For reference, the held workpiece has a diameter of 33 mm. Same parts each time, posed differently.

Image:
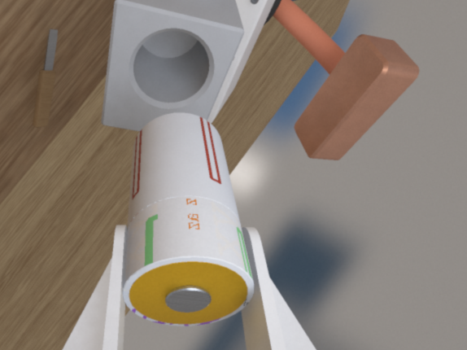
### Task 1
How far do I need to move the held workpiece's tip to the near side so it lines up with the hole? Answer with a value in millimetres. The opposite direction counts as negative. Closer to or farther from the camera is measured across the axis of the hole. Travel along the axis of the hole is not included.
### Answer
2.5
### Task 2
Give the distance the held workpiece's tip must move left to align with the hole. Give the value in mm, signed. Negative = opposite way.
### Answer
0.9
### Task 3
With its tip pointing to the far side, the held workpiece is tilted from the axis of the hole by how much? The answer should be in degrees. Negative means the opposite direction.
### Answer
8

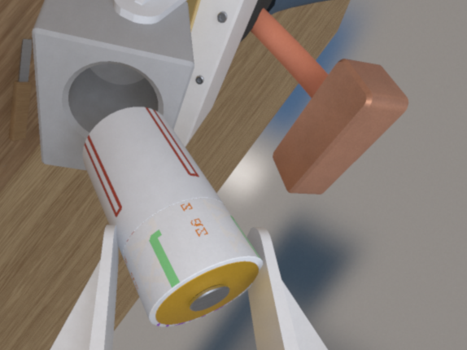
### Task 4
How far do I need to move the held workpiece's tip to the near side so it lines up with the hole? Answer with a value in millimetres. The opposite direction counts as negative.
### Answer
2.2
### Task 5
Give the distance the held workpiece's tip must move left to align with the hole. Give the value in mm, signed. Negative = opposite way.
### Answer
6.5
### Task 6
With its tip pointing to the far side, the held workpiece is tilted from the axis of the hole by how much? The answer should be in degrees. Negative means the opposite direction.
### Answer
5
